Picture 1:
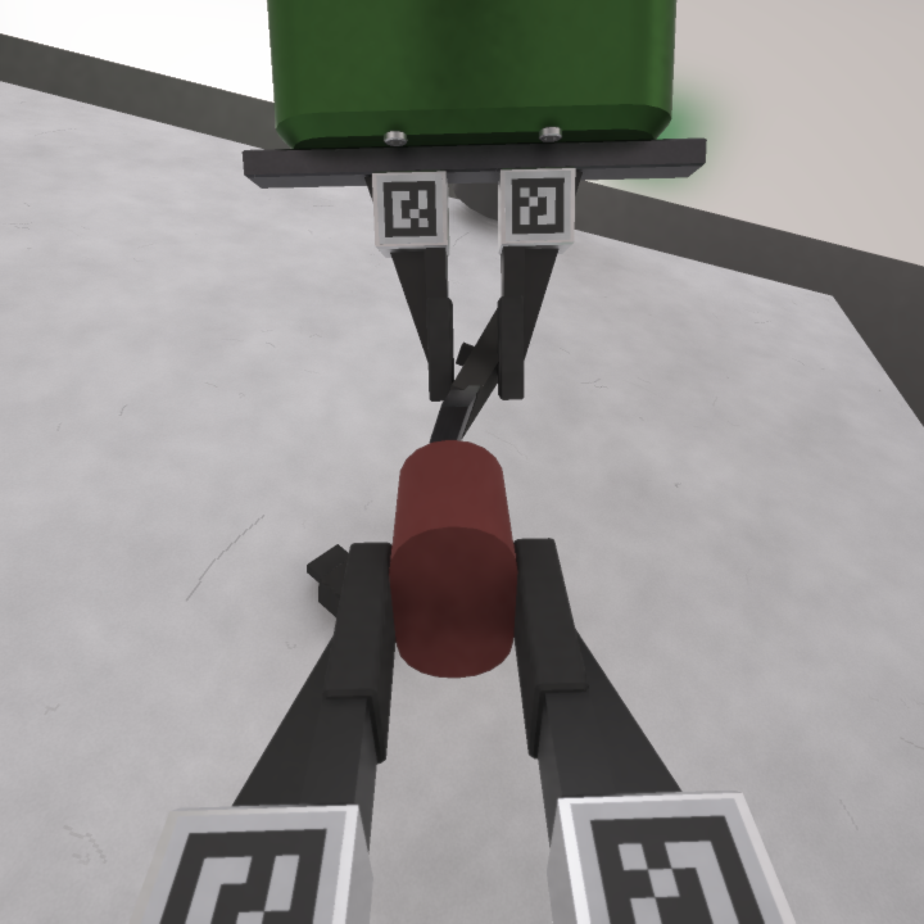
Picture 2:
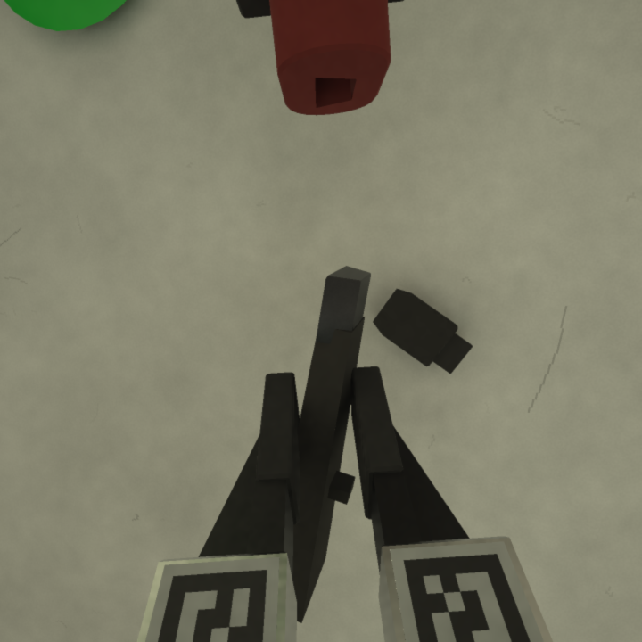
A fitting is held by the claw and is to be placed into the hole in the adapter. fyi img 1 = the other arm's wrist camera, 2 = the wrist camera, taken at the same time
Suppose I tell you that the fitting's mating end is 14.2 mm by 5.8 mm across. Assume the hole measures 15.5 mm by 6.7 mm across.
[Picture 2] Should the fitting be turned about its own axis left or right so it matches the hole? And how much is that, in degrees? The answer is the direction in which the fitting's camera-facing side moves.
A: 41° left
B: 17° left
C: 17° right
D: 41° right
C

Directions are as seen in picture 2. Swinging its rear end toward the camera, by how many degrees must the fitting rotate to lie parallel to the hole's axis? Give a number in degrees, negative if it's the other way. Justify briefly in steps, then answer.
If it were straight, the fitting would be seen about 95° from end-on
It's seen about 101° from end-on
Its rear end leans 101 - 95 = 6° away from the camera, so its tip points toward the camera
So: 6

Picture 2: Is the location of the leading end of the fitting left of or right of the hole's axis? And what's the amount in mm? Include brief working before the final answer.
Tip at [351, 273], hole at [334, 92]
Gap along the axis ≈ 31.3 mm
Pushed straight in, it lands at [336, 92]
Its miss has a component of 2.0 px right
Scale that way ≈ 5.82 px/mm
Offset = 2.0 / 5.82 = 0.3 mm
So: 0.3 mm right
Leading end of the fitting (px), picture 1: [446, 429]
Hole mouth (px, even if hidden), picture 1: [450, 522]
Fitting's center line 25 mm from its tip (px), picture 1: [471, 389]
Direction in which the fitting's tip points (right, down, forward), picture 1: [-0.22, 0.45, -0.87]
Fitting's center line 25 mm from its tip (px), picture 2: [330, 391]
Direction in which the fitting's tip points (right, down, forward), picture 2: [0.15, -0.94, -0.31]
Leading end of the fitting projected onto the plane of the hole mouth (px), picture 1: [448, 522]

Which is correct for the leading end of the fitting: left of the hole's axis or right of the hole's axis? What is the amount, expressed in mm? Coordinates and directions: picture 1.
0.3 mm left

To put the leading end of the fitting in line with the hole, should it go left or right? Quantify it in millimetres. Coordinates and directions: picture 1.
0.3 mm right
